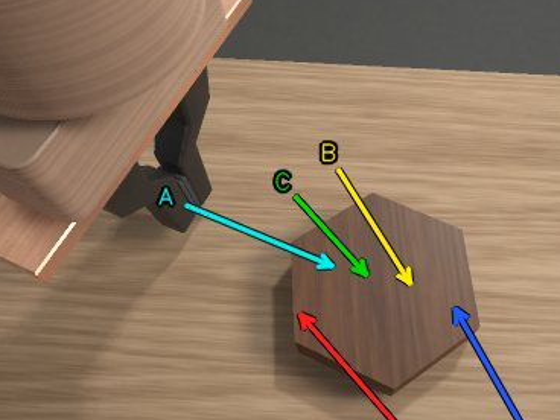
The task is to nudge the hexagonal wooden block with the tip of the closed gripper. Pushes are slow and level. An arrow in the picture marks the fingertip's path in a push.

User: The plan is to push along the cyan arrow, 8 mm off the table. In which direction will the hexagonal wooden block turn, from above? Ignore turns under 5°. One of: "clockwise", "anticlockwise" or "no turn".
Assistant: no turn
